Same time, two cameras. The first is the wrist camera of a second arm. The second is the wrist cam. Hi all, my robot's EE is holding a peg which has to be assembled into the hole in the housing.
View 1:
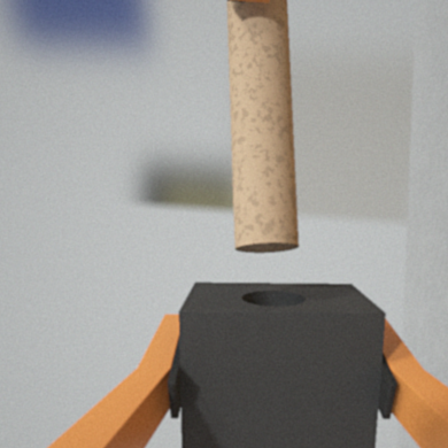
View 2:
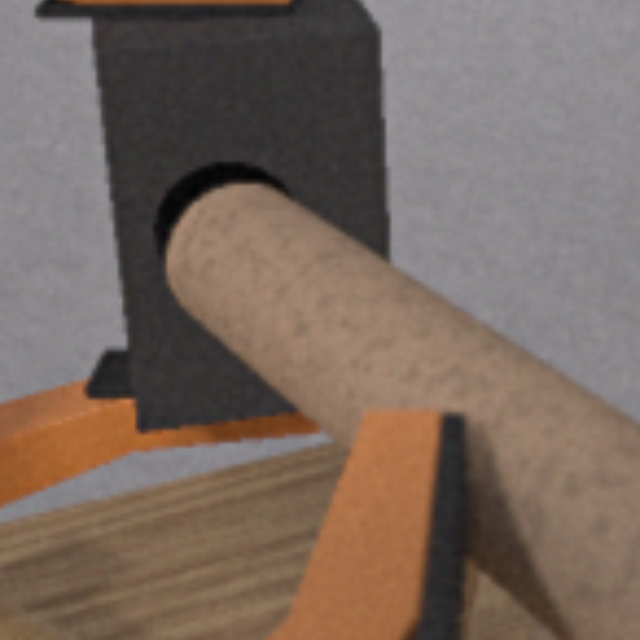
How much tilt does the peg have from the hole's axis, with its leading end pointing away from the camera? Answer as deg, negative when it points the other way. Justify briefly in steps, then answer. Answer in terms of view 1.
If it were straight, the peg would be seen about 83° from end-on
It's seen about 99° from end-on
Its rear end leans 99 - 83 = 16° further from the camera, so its leading end points nearer to the camera
Final answer: -16
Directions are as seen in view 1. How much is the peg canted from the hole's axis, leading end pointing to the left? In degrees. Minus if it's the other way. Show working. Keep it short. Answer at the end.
Leading end at (266, 248)
50 mm back along its center line: (258, 39)
If it were straight, that would be at (271, 2)
The difference has a component of 14.2 px to the left
At about 4.55 px/mm, that's 14.2 / 4.55 = 3.1 mm
Its rear end leans asin(3.1 / 50) = 4° that way, so its leading end points to the right
Final answer: -4
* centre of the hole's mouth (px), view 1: (273, 297)
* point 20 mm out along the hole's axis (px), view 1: (275, 210)
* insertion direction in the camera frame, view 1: [-0.01, 0.98, 0.19]
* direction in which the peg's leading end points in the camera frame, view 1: [0.04, 0.99, -0.10]
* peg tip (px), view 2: (239, 255)
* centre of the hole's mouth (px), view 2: (227, 229)
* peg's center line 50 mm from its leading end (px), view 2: (502, 454)
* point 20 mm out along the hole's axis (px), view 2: (247, 307)
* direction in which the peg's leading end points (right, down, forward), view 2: [-0.55, -0.28, 0.79]
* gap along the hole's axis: 11.5 mm
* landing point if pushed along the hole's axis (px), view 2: (228, 213)
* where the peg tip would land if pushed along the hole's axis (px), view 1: (265, 297)
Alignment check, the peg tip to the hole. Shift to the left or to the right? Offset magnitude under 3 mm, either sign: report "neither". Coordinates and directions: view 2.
neither
